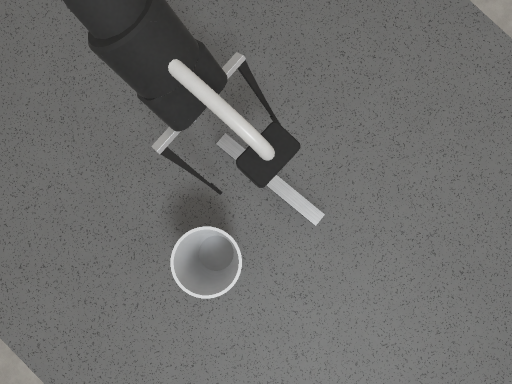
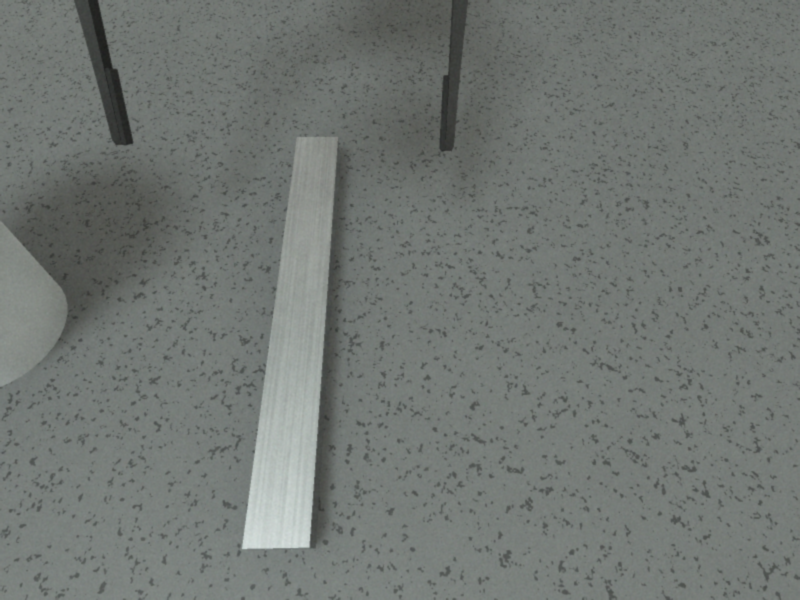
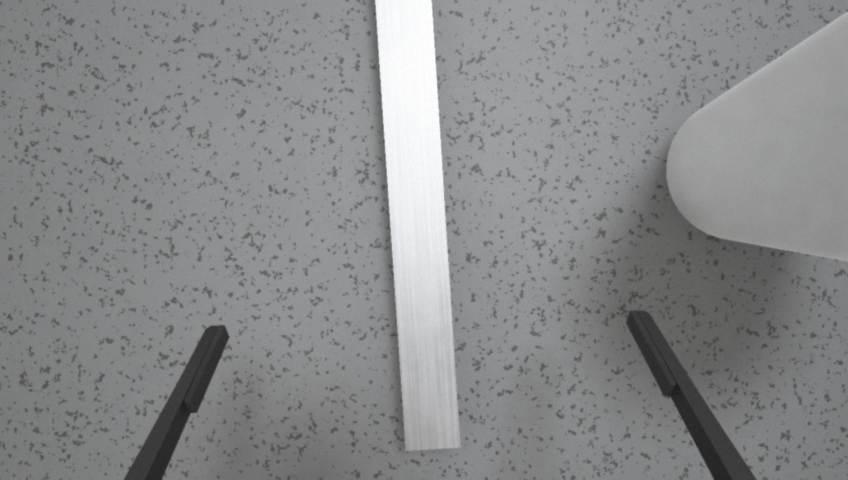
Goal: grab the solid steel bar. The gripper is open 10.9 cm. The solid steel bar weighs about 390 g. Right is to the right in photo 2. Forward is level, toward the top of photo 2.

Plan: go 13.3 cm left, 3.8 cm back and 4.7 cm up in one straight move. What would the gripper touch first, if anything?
The cup
